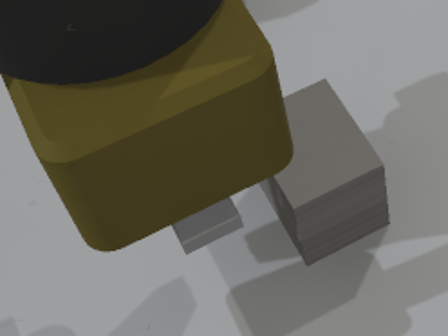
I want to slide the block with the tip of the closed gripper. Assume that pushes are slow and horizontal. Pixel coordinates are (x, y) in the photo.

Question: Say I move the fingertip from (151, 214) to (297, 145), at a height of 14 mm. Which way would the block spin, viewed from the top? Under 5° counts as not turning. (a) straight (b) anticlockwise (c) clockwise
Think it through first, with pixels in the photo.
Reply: In the photo, it goes mostly right.
The center of mass is at (316, 172). Projected to the push's height, it's at (317, 179).
The push's line passes above the center of mass.
Pushing right, above the center of mass, turns it clockwise.
Answer: c
